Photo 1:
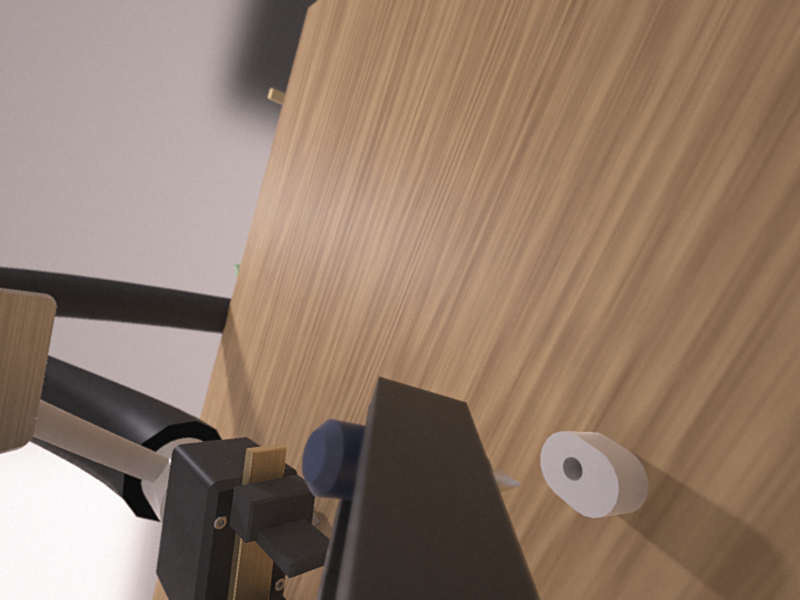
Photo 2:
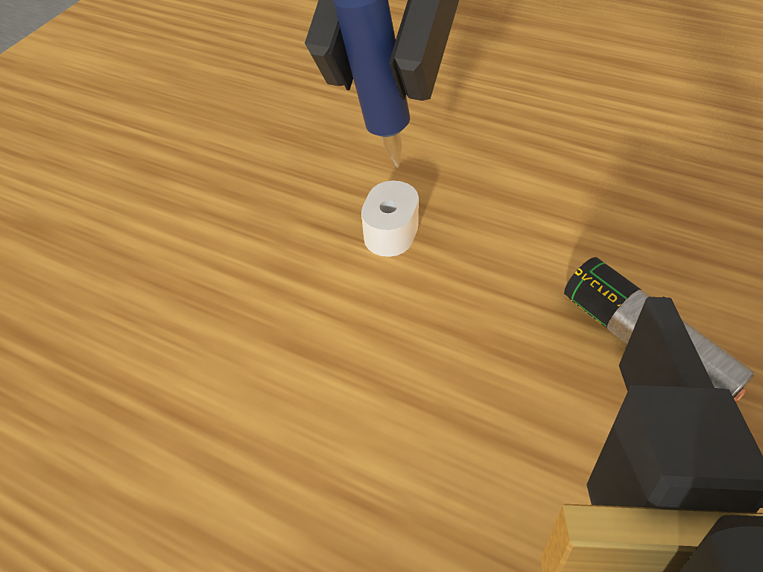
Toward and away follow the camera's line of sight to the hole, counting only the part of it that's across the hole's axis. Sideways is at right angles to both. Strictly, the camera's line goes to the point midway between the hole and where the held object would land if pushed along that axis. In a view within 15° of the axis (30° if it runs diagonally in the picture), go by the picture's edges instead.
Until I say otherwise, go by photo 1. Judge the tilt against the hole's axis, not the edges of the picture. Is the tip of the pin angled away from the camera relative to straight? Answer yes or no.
yes

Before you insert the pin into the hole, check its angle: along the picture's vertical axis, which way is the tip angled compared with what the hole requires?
Down

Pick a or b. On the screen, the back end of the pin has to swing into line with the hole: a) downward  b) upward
a

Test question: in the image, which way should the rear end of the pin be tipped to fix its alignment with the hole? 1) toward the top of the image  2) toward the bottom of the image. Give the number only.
2

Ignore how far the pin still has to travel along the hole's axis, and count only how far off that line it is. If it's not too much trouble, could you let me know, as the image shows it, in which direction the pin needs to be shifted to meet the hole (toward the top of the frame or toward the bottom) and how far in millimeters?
Toward the top of the frame, 2.7 mm

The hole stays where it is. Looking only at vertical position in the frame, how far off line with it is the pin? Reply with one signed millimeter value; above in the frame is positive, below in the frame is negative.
-2.7 mm

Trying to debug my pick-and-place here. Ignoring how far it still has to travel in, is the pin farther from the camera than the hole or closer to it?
Farther
